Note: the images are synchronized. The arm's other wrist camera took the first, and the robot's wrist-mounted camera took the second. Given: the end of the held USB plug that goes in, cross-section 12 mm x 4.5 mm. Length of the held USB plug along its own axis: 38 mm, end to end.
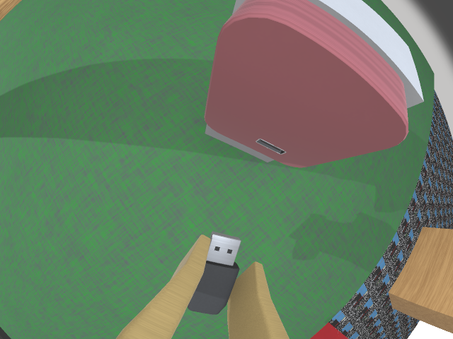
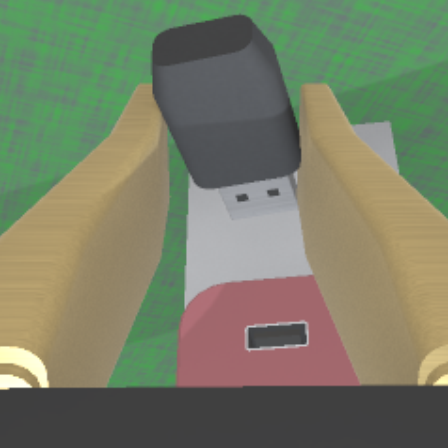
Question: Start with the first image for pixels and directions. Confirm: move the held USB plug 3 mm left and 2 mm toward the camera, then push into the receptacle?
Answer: No. That move goes the wrong way. Swing the held USB plug's back end 6 degrees left and 4 degrees toward the camera, pivoting on its tip. Move the held USB plug 3 mm right and 2 mm toward the camera. Then slide it straight in.
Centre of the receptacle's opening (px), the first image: (270, 146)
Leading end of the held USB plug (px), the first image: (226, 235)
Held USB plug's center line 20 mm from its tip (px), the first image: (213, 277)
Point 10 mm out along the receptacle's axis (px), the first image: (263, 168)
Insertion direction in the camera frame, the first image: [0.39, -0.91, 0.16]
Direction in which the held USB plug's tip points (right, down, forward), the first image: [0.28, -0.95, 0.11]
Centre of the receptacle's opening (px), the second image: (276, 335)
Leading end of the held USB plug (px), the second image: (265, 205)
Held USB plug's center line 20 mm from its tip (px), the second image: (235, 127)
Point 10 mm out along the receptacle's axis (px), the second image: (271, 312)
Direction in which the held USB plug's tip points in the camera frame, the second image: [0.25, 0.67, 0.70]
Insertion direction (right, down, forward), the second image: [0.13, 0.66, 0.74]
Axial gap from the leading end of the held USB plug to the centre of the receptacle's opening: 41 mm
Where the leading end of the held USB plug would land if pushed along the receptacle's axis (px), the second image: (287, 320)
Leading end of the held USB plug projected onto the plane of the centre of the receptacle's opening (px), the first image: (263, 145)

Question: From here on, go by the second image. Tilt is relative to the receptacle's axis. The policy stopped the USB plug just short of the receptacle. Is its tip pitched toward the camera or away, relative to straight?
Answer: Its tip is pitched toward the camera.

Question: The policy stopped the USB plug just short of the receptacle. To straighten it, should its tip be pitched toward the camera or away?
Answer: Its tip should be pitched away from the camera.

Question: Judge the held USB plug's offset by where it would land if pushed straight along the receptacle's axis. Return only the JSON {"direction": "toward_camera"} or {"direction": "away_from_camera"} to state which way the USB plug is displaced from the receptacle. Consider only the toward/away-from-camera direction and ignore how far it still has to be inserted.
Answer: {"direction": "away_from_camera"}

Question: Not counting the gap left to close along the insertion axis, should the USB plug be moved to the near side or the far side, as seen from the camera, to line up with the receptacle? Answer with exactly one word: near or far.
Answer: near
